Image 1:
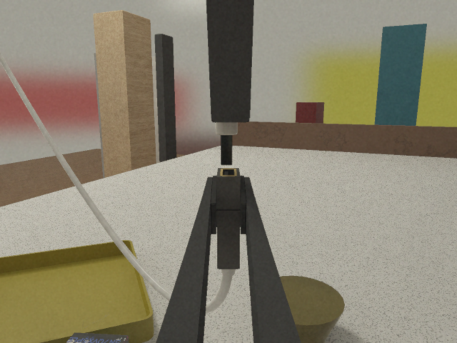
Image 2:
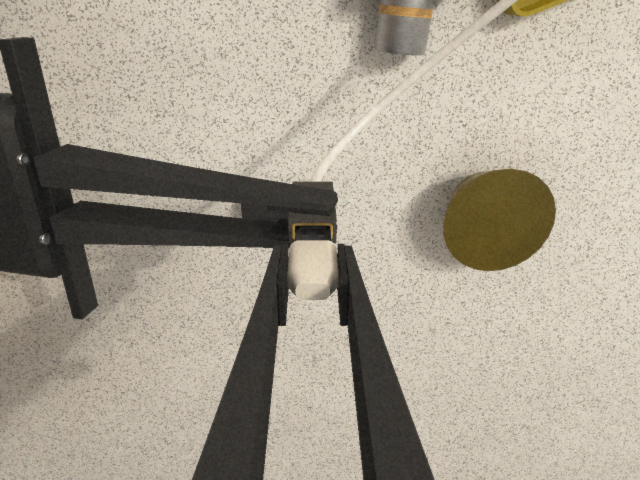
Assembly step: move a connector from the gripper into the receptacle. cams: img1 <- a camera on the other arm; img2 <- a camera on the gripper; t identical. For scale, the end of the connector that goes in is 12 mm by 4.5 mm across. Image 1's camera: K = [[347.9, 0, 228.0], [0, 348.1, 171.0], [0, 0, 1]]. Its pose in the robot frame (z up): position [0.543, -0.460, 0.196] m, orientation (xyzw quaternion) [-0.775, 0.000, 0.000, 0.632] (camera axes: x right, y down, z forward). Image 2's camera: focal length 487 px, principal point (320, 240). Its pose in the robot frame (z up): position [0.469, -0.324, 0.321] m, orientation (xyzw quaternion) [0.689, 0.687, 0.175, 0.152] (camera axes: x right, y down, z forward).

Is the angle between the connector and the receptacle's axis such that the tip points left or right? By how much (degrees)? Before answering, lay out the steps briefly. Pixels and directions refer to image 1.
Tip at (226, 162)
10 mm back along its center line: (226, 138)
If it were straight, that would be at (226, 137)
The difference has a component of 0.0 px right
At about 2.5 px/mm, that's 0.0 / 2.5 = 0.0 mm
Its back end leans asin(0.0 / 10) = 0° that way
Answer: 0°
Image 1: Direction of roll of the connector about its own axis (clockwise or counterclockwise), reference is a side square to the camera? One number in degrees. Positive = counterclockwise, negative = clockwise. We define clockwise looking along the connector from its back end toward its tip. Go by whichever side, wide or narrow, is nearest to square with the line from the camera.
0
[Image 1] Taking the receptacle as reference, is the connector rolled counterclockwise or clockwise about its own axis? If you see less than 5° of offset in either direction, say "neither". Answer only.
neither
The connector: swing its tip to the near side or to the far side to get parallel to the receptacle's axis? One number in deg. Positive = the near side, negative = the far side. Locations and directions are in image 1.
0
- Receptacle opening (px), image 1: (228, 172)
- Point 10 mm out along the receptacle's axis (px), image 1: (228, 147)
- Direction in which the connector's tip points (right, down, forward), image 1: [0.00, 0.98, 0.22]
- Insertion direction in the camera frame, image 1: [0.00, 0.98, 0.22]
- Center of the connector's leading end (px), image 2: (313, 234)
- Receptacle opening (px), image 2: (312, 231)
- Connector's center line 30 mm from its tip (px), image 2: (312, 280)
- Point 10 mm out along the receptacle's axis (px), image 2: (312, 244)
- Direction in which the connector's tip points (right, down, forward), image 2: [-0.01, -0.45, 0.89]
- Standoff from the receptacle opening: 4.0 mm
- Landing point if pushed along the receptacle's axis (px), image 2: (313, 229)
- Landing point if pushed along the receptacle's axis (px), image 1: (226, 172)
